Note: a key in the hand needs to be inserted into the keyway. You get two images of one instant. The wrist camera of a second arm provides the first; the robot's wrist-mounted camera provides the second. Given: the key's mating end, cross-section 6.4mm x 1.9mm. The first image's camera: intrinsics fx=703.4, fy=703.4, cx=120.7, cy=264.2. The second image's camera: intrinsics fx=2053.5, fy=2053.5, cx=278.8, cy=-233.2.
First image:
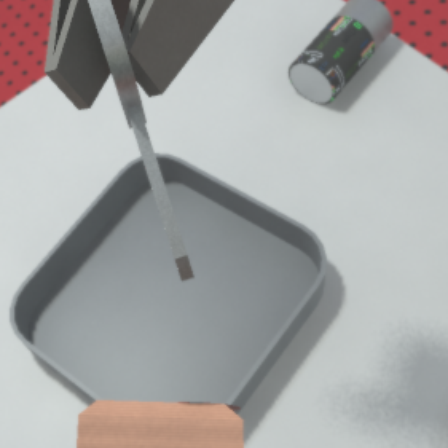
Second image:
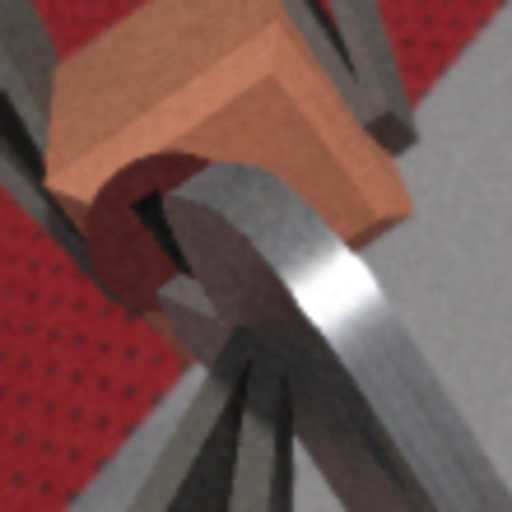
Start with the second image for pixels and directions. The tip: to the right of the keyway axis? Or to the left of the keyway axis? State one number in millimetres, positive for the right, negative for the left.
0.6
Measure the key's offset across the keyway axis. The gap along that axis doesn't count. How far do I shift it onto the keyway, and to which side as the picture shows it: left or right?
0.6 mm to the left
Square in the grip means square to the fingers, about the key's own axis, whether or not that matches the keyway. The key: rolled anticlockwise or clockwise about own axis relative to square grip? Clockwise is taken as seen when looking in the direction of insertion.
anticlockwise
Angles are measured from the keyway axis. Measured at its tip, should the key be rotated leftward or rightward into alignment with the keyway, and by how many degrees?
Rightward, 11.1°
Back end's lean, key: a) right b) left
a
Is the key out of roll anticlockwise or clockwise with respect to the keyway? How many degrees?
clockwise, 4.3 degrees
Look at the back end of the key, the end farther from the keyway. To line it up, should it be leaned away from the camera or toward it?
Away
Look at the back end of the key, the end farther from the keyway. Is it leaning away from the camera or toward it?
Toward it
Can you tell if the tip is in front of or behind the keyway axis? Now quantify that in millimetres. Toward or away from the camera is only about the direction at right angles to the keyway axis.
in front, 1.4 mm
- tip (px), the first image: (187, 279)
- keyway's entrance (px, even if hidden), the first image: (195, 407)
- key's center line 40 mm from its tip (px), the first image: (107, 29)
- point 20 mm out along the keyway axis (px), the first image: (196, 268)
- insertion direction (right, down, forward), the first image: [-0.04, 0.96, -0.29]
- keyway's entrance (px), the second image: (170, 232)
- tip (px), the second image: (186, 320)
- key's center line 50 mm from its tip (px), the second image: (435, 447)
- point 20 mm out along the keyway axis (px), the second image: (179, 355)
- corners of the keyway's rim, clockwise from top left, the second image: (129, 205), (156, 187), (210, 259), (184, 277)
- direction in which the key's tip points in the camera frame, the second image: [-0.25, 0.15, 0.96]
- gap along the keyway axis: 18.0 mm
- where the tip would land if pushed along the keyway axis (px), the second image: (177, 214)
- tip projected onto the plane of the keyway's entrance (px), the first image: (186, 406)
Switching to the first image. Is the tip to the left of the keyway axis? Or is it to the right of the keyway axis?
left
